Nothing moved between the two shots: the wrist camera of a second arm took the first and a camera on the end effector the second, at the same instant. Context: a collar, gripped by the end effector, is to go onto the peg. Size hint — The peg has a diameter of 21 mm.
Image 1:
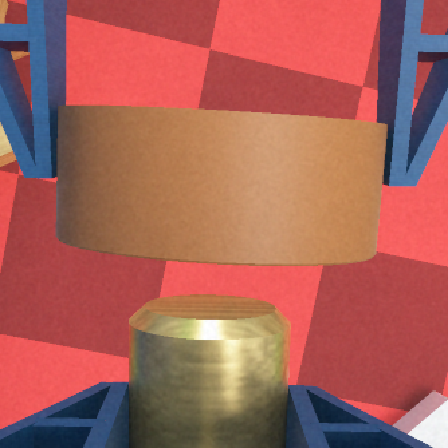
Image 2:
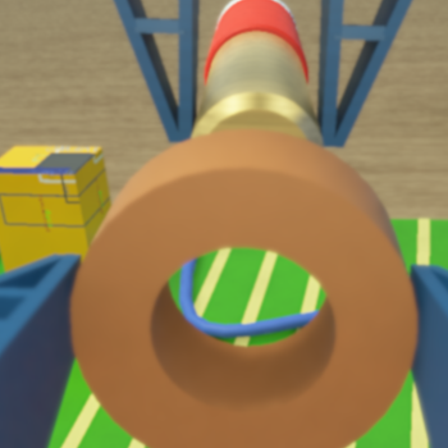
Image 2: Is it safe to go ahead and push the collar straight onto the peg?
Not yet. Move the collar 15.6 mm nearer to the camera. Then guide it straight on.

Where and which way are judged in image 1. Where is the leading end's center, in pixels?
[216, 244]

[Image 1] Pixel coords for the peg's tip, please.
[210, 306]

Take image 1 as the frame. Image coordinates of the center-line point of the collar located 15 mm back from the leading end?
[222, 138]

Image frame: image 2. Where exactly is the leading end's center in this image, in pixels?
[248, 274]

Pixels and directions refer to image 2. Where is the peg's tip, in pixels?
[256, 163]

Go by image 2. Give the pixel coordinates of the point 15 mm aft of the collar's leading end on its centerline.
[243, 322]

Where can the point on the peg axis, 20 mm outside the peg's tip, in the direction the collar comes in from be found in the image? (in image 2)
[256, 208]

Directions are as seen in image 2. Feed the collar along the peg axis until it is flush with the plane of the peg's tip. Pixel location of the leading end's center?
[248, 259]

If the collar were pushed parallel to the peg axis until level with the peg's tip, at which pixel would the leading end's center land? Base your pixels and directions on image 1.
[215, 285]
